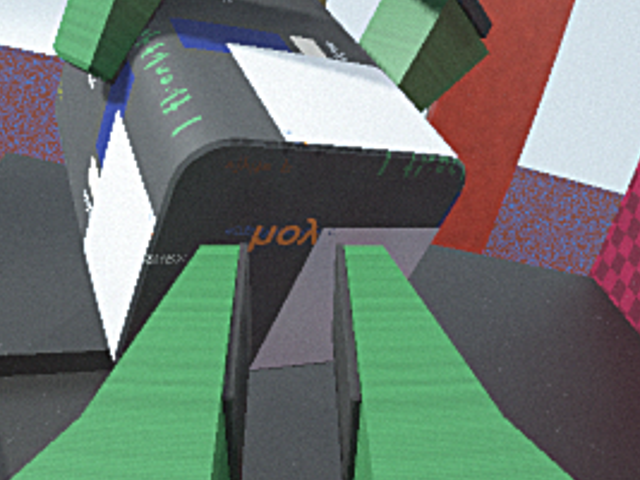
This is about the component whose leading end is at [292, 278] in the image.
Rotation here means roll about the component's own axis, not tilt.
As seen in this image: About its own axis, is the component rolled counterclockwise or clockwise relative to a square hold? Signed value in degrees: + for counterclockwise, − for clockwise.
29
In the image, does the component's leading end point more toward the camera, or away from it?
toward
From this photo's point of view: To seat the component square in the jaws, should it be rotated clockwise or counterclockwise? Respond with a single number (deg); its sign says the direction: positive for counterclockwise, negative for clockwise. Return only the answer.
-29
